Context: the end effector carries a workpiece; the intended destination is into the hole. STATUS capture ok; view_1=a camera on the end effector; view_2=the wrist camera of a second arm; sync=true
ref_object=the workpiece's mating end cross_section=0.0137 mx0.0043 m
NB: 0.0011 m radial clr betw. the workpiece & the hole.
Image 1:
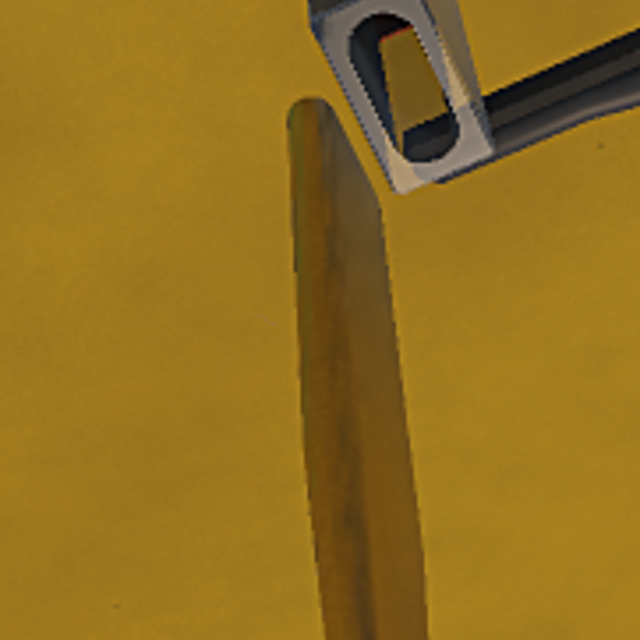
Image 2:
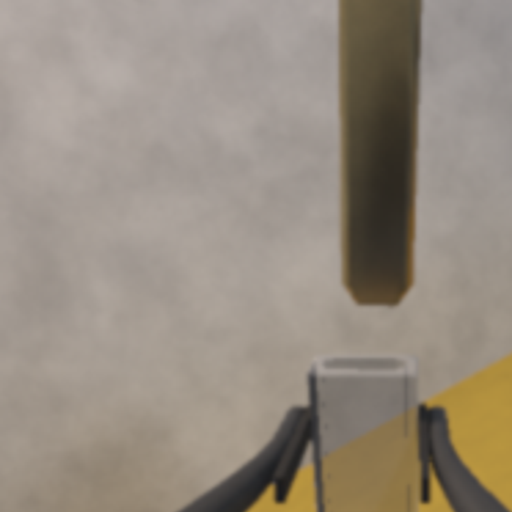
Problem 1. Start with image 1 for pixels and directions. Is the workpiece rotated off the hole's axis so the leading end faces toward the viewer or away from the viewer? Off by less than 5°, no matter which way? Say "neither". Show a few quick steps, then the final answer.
If it were straight, the workpiece would be seen about 25° from end-on
It's seen about 24° from end-on
Its rear end leans 25 - 24 = 1° toward the viewer, so its leading end points away from the viewer
Answer: neither

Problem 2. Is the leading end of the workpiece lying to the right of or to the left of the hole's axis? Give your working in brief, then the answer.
Leading end at [332, 146], hole at [404, 89]
Gap along the axis ≈ 9.6 mm
Pushed straight in, it lands at [327, 101]
Its miss has a component of 77.8 px to the left
Scale that way ≈ 10.78 px/mm
Offset = 77.8 / 10.78 = 7.2 mm
Answer: left
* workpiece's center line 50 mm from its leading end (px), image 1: [357, 426]
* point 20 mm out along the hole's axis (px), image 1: [422, 185]
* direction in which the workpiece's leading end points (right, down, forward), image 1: [-0.05, -0.53, 0.85]
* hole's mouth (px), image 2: [364, 363]
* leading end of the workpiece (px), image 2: [377, 304]
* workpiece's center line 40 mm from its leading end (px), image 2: [379, 72]
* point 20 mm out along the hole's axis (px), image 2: [360, 256]
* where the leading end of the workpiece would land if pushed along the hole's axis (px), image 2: [378, 351]
